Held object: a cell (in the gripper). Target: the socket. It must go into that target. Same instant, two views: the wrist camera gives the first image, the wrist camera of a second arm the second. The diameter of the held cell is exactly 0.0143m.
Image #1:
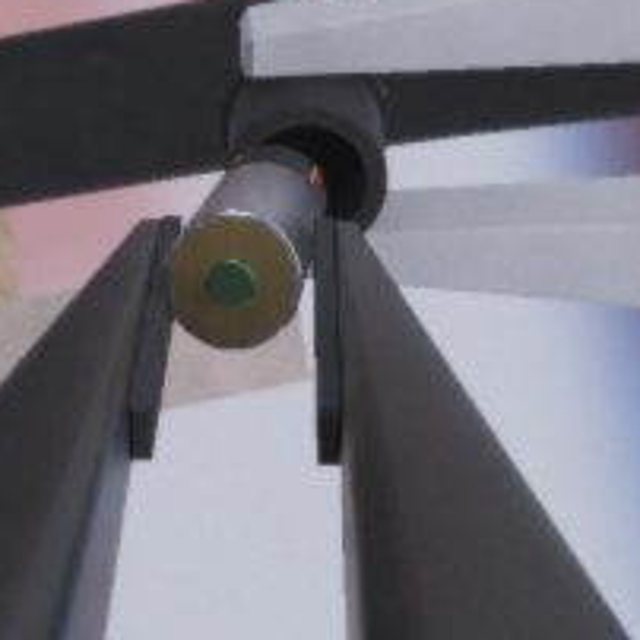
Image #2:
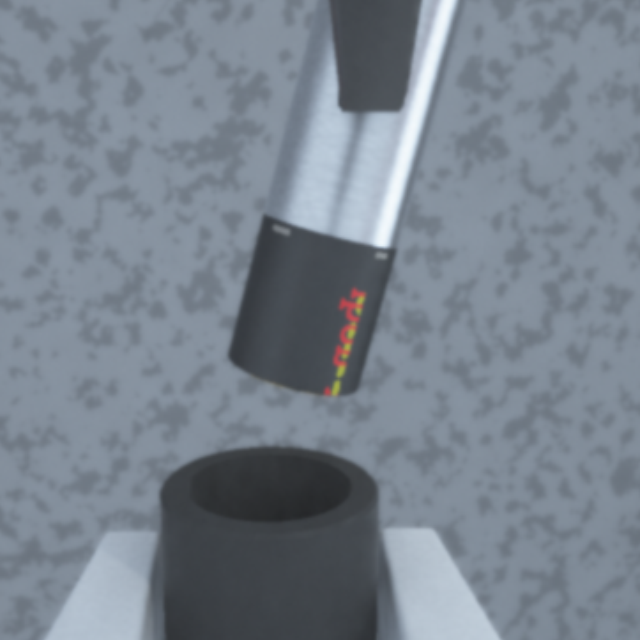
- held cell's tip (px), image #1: [272, 198]
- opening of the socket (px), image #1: [306, 182]
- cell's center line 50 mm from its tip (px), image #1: [231, 281]
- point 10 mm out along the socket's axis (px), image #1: [306, 213]
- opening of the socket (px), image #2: [269, 485]
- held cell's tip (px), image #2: [292, 374]
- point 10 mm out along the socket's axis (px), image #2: [268, 394]
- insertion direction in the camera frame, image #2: [0.01, 0.97, 0.25]
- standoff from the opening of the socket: 11 mm
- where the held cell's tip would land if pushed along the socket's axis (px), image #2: [292, 468]
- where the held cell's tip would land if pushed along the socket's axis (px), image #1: [273, 166]

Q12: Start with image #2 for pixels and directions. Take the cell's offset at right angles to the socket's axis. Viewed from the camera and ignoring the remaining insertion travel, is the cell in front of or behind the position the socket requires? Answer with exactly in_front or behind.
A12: behind

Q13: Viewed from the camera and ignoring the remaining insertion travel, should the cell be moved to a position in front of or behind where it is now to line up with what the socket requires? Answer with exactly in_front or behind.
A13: in_front

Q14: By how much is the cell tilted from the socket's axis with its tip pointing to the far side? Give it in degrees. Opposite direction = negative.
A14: -4

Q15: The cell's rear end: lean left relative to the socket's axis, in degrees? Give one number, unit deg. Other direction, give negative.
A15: -15

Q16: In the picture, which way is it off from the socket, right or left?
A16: right
